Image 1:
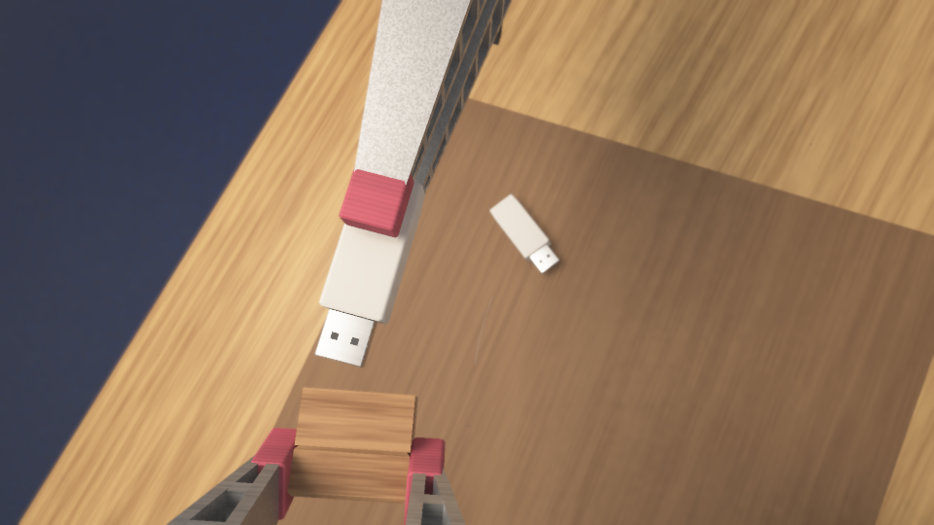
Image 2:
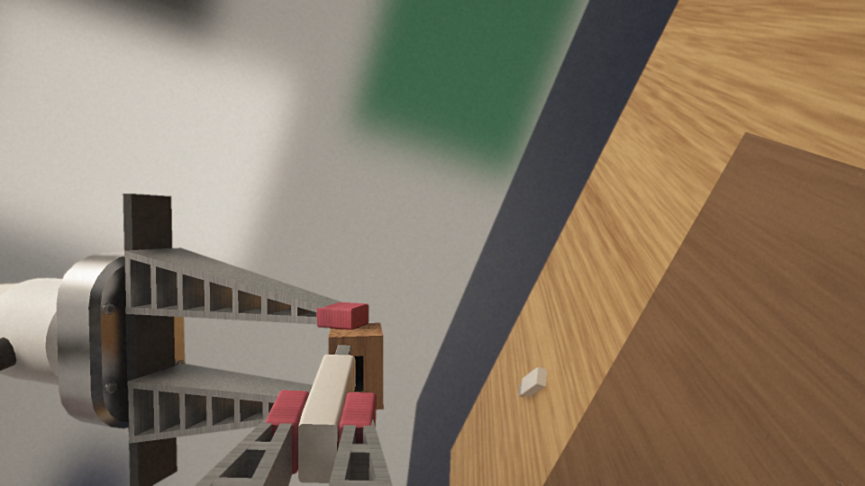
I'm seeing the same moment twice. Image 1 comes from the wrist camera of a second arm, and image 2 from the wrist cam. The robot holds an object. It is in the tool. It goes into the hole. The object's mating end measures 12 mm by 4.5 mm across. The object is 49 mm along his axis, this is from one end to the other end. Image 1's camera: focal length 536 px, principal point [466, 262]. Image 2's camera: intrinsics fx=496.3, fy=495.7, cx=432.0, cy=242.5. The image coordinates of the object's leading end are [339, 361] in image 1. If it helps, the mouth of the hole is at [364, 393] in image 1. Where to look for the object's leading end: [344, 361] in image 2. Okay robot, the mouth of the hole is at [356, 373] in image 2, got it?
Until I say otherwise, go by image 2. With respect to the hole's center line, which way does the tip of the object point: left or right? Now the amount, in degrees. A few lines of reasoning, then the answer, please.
Tip at [344, 361]
30 mm back along its center line: [330, 410]
If it were straight, that would be at [341, 390]
The difference has a component of 10.2 px left
At about 3.66 px/mm, that's 10.2 / 3.66 = 2.8 mm
Its tail end leans asin(2.8 / 30) = 5° that way, so its tip points right
Answer: 5° right
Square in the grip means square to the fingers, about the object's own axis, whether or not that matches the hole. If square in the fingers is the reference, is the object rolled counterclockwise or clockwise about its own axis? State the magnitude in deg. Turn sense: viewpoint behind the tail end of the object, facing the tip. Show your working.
Across its tip, its midline runs from [337, 361] to [350, 361]
Square in the fingers, that would run from [337, 361] to [350, 361]
So it's rolled about 0°
Answer: 0°
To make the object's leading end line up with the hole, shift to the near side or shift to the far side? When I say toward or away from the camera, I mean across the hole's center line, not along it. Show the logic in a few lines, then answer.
Image 2: tip at [344, 361], hole at [356, 373]
Image 1: tip at [339, 361], hole at [364, 393]
Let g be the gap along the axis, d the offset away from image 2's camera, and s the offset to the right in image 2
s ≈ -4.3 mm
In image 2 it looks -4.1 mm out along the axis: 0.29 g + 0.96 d + 0.04 s = -4.1
In image 1 it looks 7.3 mm out along the axis: 1.0 g + 0.01 d - 0.04 s = 7.3
Solving: g = 7.2 mm, d = -6.3 mm
Answer: far side
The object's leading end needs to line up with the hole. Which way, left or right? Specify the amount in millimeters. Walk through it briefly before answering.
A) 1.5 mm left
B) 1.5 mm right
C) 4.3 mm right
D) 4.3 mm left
Tip at [344, 361], hole at [356, 373]
Gap along the axis ≈ 7.2 mm
Pushed straight in, it lands at [344, 355]
Its miss has a component of 12.4 px left
Scale that way ≈ 2.87 px/mm
Offset = 12.4 / 2.87 = 4.3 mm
Answer: C
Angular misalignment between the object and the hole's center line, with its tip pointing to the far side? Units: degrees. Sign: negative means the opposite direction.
-11
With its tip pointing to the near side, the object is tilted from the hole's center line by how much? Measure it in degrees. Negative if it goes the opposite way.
11
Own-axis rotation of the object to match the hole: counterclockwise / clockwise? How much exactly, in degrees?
2° counterclockwise
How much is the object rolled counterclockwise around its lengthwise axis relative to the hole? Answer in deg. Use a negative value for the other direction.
-2
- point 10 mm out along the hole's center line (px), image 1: [369, 353]
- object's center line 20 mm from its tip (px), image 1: [363, 285]
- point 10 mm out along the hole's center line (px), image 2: [356, 382]
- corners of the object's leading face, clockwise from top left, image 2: [337, 344], [351, 345], [350, 377], [337, 377]
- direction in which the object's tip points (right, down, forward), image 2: [-0.04, -0.23, 0.97]
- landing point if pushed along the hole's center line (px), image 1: [335, 390]
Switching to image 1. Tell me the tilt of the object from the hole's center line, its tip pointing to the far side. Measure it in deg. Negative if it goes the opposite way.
8
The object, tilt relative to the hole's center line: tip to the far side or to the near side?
far side
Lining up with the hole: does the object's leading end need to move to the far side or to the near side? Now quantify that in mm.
2.8 mm to the far side
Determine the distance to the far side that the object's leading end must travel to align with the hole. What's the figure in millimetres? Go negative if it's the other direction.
2.8
